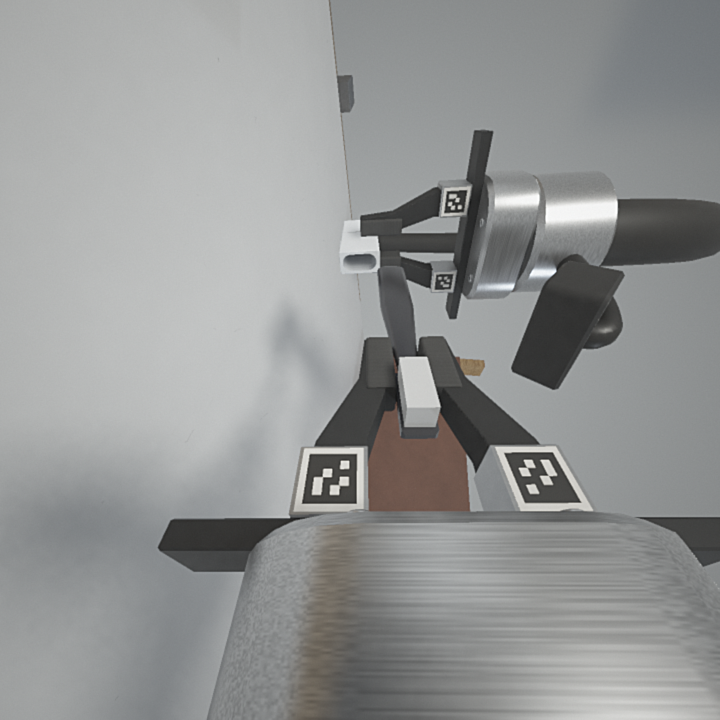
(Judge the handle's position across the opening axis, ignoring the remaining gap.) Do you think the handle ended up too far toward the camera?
No
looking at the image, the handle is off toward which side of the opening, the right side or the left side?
the right side
